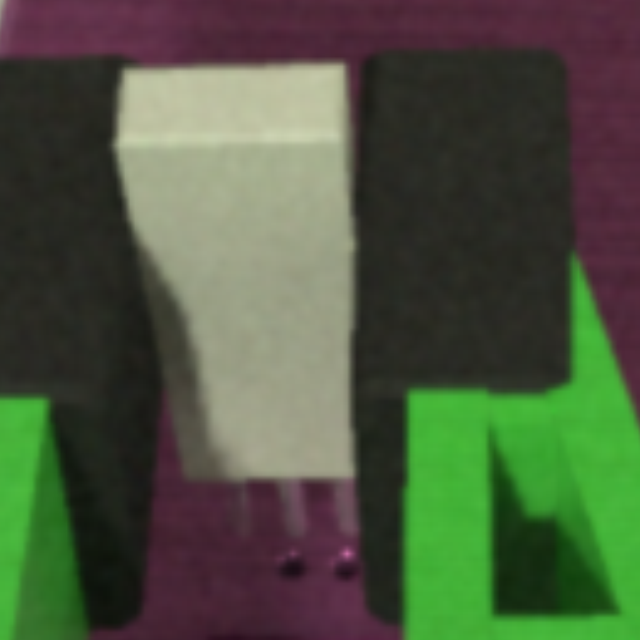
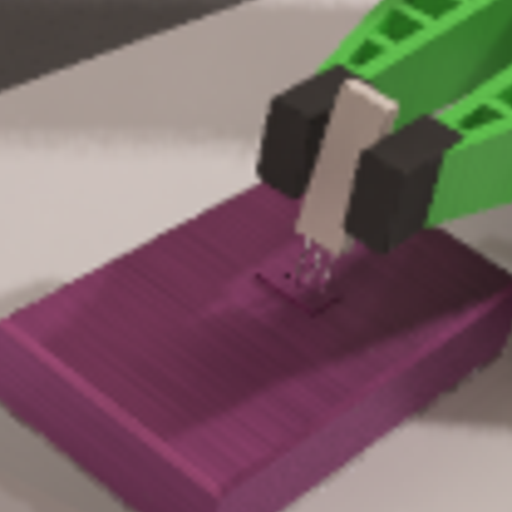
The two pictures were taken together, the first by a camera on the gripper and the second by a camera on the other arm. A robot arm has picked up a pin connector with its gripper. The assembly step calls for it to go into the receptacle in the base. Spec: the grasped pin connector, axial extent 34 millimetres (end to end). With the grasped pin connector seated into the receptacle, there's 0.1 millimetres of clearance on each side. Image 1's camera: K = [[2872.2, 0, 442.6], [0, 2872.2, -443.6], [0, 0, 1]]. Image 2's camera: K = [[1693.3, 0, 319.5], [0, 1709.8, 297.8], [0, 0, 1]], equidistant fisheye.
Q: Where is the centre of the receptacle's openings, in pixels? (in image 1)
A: (345, 566)

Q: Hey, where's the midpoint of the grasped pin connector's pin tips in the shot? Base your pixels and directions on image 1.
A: (296, 526)

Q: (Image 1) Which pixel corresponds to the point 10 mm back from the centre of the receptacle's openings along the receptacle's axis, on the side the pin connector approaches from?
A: (335, 435)

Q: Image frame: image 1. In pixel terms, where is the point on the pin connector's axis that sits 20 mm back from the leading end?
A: (261, 298)

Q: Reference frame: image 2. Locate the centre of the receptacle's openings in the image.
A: (299, 282)

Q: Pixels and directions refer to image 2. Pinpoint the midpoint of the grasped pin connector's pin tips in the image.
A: (309, 281)

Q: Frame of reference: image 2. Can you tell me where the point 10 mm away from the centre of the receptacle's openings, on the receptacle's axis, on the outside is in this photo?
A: (310, 233)

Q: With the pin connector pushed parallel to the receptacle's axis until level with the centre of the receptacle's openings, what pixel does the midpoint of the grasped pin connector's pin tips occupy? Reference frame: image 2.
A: (307, 291)

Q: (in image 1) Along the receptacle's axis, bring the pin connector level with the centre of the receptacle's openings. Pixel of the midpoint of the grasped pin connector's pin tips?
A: (299, 553)

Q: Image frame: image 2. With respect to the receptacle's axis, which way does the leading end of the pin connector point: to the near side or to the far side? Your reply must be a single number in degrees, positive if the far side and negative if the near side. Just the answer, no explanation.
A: -6.3

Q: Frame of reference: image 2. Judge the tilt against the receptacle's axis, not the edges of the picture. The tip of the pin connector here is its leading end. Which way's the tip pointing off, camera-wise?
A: Toward the camera.

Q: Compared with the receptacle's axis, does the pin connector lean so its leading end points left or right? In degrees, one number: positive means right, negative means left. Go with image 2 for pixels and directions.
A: -4.3

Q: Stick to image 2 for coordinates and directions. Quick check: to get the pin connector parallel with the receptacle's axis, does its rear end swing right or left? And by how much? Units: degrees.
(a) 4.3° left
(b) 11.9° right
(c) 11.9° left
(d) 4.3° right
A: a

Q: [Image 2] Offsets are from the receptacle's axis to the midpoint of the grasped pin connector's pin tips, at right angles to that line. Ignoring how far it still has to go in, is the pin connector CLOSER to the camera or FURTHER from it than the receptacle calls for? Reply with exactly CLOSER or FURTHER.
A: CLOSER
